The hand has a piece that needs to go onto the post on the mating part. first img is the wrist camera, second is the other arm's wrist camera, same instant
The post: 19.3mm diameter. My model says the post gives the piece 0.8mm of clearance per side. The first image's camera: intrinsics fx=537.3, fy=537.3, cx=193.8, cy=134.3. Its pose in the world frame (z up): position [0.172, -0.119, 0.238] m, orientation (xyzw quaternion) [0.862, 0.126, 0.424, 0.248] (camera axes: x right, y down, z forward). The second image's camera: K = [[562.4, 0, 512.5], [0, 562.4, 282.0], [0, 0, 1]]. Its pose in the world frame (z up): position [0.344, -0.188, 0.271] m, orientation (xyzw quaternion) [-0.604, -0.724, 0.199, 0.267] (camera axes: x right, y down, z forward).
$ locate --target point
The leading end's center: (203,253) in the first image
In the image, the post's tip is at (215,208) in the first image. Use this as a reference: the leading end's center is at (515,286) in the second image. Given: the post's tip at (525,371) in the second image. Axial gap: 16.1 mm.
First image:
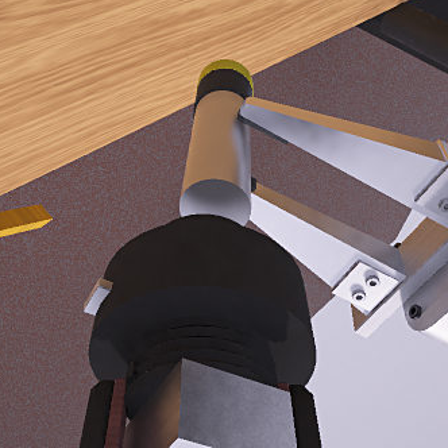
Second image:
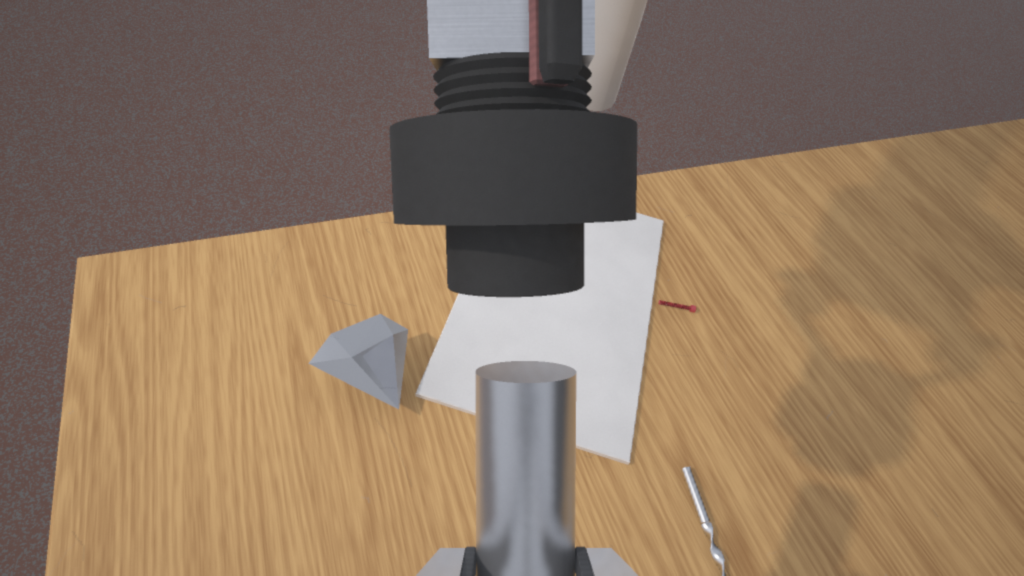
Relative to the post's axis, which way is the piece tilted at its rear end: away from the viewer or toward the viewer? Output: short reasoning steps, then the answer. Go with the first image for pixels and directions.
If it were straight, the piece would be seen about 43° from end-on
It's seen about 46° from end-on
Its rear end leans 46 - 43 = 3° away from the viewer, so its leading end points toward the viewer
=> Away
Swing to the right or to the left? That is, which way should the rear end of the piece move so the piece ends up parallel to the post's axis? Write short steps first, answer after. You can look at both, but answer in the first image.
Leading end at (203,253)
30 mm back along its center line: (201,366)
If it were straight, that would be at (192,361)
The difference has a component of 9.6 px to the right
At about 5.13 px/mm, that's 9.6 / 5.13 = 1.9 mm
Its rear end leans asin(1.9 / 30) = 4° that way, so its leading end points to the left
=> Left
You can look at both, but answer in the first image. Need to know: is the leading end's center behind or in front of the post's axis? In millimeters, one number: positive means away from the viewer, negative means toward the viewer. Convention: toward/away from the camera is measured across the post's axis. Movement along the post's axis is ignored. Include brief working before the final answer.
The first image: leading end at (203,253), post at (215,208)
The second image: leading end at (515,286), post at (525,371)
Let g be the gap along the axis, d the offset away from the first image's camera, and s the offset to the right in the first image
s ≈ -1.9 mm
In the first image it looks 11.0 mm out along the axis: 0.62 g + 0.78 d + 0.01 s = 11.0
In the second image it looks 16.0 mm out along the axis: 0.98 g - 0.09 d - 0.2 s = 16.0
Solving: g = 16.1 mm, d = 1.4 mm
=> 1.4
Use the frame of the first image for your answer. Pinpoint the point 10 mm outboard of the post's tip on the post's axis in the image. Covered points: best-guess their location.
(212,233)
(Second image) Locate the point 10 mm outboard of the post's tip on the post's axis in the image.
(525,319)
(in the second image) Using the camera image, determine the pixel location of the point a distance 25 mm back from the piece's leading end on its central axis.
(513,153)
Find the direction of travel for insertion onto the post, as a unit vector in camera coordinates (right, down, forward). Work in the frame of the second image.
[0.00, 1.00, 0.06]
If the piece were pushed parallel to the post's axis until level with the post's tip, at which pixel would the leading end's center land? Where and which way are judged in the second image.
(515,369)
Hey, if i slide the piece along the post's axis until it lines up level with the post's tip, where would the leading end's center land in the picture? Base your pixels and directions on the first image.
(207,211)
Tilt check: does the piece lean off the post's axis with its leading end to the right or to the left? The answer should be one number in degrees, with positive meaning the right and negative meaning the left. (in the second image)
1
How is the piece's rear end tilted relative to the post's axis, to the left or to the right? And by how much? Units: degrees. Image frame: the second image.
Left, 1°
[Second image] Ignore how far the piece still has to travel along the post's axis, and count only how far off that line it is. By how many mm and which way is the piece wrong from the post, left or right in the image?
1.9 mm left
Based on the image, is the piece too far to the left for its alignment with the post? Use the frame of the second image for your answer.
Yes
